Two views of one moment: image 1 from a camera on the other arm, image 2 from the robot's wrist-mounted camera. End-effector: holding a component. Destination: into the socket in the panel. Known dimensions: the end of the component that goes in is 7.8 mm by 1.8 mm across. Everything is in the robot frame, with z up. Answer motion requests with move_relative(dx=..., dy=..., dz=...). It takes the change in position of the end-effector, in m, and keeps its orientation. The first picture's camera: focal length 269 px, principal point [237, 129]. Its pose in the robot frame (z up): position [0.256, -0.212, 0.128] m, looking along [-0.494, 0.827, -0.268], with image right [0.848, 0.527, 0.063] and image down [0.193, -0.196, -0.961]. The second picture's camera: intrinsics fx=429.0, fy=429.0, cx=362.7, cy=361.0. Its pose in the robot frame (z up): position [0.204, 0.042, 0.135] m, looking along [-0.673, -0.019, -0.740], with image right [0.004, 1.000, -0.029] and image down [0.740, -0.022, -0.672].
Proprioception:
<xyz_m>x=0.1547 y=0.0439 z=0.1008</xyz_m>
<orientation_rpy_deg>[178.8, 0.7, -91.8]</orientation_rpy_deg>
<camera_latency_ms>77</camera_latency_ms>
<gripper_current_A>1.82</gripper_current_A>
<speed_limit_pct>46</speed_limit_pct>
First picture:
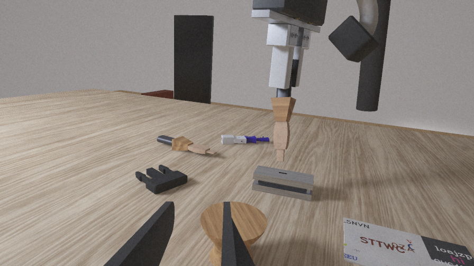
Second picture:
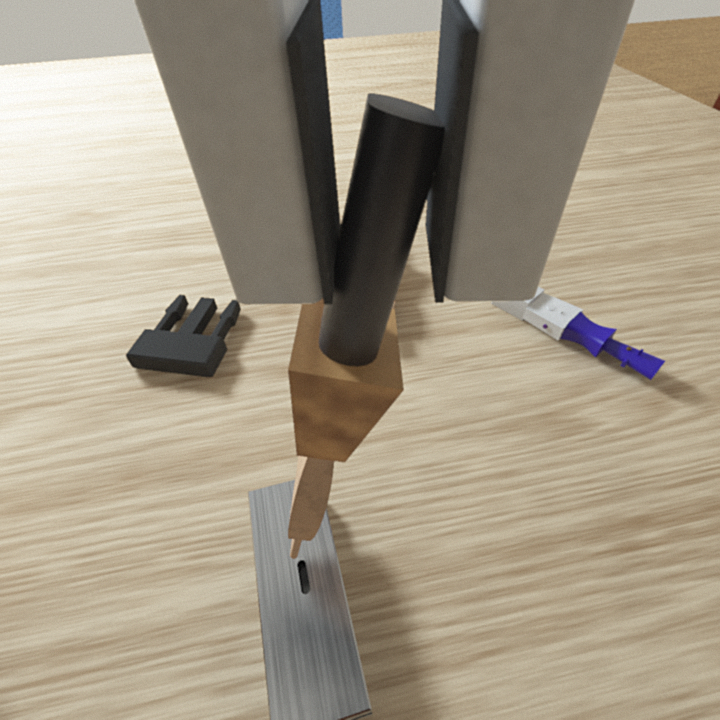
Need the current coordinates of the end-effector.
x=0.1547 y=0.0439 z=0.1008
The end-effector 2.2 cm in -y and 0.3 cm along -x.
move_relative(dx=-0.0030, dy=-0.0220, dz=0.0000)
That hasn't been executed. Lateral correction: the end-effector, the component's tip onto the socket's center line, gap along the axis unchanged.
move_relative(dx=0.0039, dy=0.0007, dz=0.0000)
